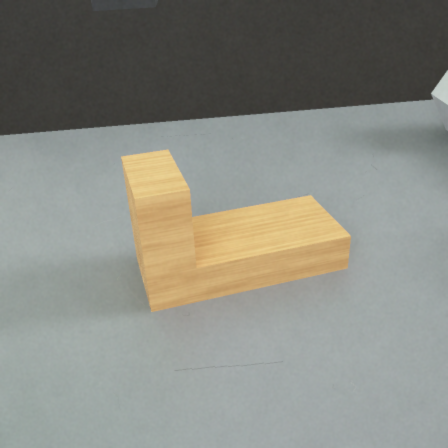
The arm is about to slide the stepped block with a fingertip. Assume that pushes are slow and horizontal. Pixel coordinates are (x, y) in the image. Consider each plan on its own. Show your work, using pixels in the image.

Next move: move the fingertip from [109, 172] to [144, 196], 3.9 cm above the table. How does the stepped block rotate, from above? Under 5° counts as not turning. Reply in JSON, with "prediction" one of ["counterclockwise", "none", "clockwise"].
Center of mass: [214, 236]
Looking along the push, its line passes 2.3 cm right of the center of mass.
Pushing on the right turns it counterclockwise.
Answer: {"prediction": "counterclockwise"}

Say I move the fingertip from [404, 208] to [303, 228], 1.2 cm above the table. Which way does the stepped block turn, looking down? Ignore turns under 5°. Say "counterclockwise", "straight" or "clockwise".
Center of mass: [214, 236]
Looking along the push, its line passes 0.1 cm right of the center of mass.
That leaves almost no lever to turn it.
Answer: straight
